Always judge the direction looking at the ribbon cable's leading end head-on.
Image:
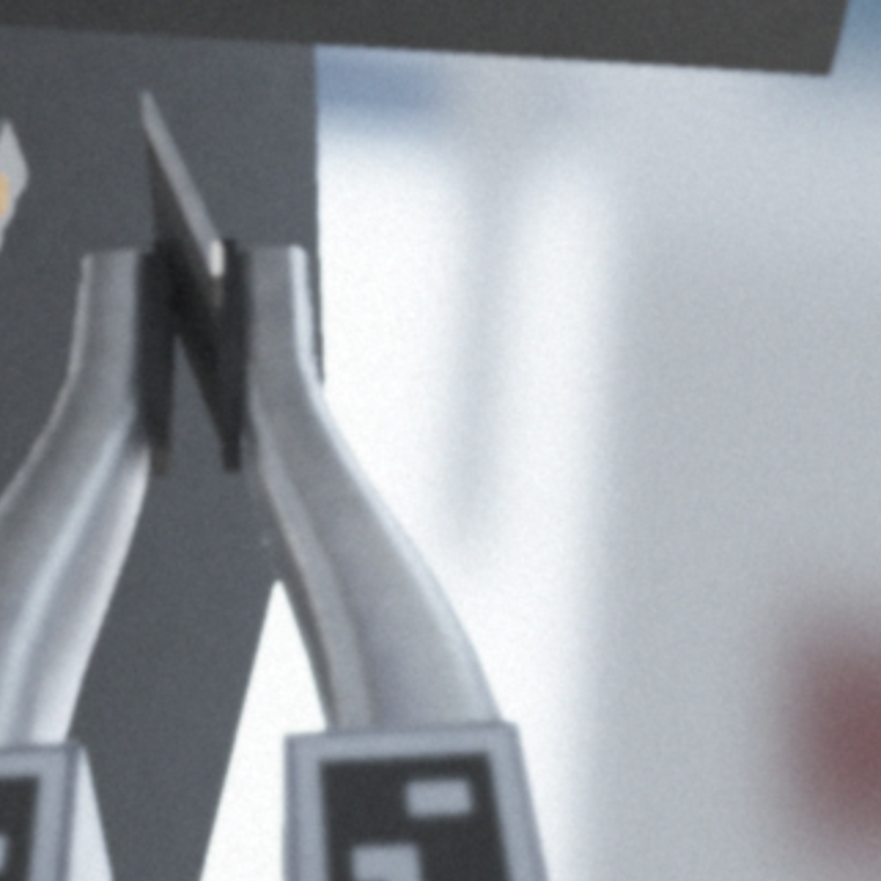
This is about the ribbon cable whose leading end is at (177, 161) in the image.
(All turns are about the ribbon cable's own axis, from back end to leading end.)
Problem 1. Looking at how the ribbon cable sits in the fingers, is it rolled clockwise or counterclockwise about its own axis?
counterclockwise
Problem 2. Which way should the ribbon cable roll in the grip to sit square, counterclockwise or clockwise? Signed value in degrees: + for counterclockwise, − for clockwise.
-17
